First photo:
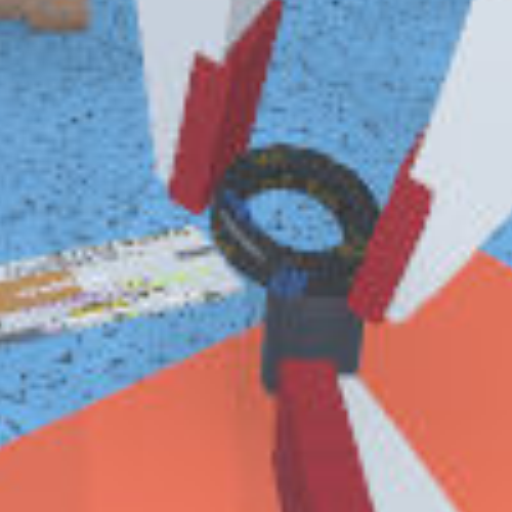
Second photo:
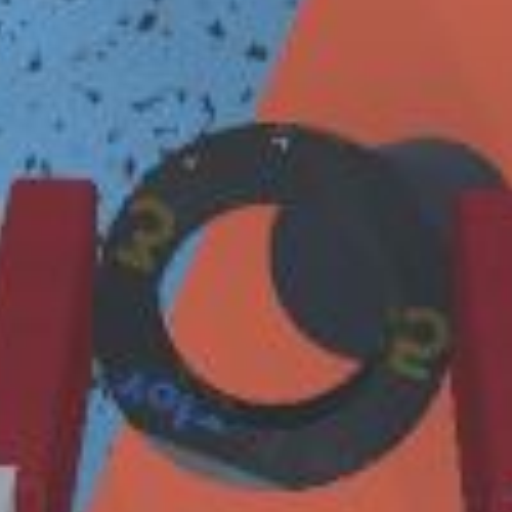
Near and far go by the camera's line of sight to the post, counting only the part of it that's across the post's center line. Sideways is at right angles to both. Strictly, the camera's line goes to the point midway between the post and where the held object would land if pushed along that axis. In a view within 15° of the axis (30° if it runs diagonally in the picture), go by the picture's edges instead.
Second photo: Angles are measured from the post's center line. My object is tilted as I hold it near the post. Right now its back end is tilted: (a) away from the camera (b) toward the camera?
b

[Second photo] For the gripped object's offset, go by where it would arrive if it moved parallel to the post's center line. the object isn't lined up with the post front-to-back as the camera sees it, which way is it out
back, away from the camera

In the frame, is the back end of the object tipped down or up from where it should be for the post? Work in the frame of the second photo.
down
